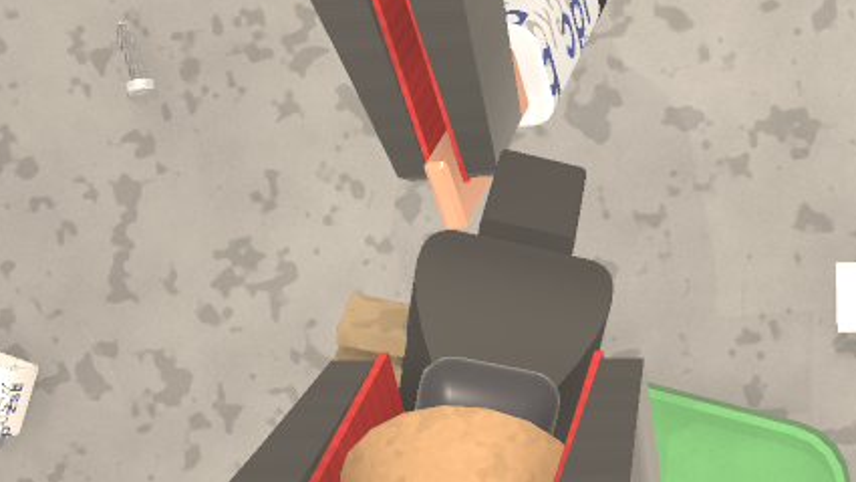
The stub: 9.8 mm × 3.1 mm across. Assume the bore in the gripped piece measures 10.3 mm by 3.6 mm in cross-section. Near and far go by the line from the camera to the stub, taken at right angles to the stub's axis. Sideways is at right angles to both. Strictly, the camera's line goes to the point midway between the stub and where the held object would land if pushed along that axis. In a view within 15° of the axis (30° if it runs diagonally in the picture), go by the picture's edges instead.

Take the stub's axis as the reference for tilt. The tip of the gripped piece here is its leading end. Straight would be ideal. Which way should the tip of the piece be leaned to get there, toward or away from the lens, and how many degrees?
Toward the lens, 4°
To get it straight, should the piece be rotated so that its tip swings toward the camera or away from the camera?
Toward the camera
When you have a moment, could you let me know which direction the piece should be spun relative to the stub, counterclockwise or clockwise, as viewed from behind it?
Counterclockwise
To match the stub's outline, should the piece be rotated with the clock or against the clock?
against
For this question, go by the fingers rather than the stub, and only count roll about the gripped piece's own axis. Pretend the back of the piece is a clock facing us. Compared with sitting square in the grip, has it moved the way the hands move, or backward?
It has moved the way the hands move, 19°.
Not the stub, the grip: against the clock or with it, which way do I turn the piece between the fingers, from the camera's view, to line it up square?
against
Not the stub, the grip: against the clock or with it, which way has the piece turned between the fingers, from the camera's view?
with
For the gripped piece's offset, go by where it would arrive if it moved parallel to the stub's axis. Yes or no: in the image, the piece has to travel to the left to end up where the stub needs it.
Yes
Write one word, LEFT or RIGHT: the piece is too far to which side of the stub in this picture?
RIGHT
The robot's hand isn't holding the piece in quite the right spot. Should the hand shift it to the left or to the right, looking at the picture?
It should shift it to the left.
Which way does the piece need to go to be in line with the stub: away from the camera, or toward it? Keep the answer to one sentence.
It needs to go away from the camera.
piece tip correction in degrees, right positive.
5
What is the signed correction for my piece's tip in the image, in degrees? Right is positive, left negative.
5°
